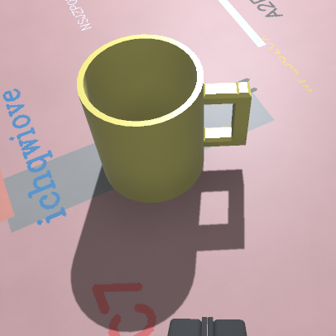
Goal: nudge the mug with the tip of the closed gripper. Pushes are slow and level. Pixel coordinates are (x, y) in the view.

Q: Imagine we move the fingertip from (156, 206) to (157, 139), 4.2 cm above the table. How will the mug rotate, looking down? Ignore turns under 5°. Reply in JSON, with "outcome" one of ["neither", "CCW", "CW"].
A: {"outcome": "neither"}
